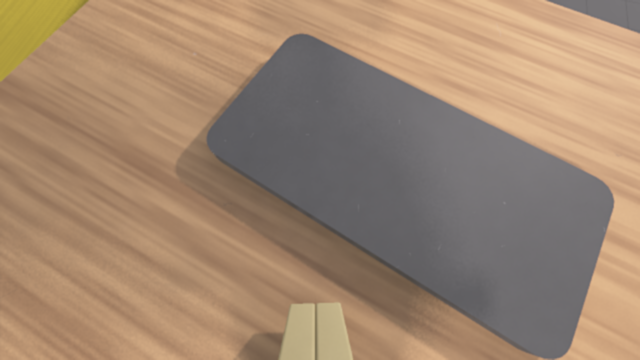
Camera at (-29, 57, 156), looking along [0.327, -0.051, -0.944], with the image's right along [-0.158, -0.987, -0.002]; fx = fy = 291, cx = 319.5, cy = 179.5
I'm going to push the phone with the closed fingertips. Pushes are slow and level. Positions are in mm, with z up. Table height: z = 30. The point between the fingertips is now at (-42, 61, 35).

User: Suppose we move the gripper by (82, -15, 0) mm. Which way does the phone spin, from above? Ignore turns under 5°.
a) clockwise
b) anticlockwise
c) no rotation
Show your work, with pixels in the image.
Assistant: The push goes from (315, 318) to (321, 125).
In the image, it goes mostly up.
The center of mass is at (399, 169).
The push's line passes left of the center of mass.
Pushing up, left of the center of mass, turns it clockwise.
Answer: a

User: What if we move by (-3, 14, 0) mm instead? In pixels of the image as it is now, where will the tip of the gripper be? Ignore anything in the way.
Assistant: (280, 334)

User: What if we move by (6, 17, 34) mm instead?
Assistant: (248, 320)

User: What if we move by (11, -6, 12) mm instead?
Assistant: (328, 286)
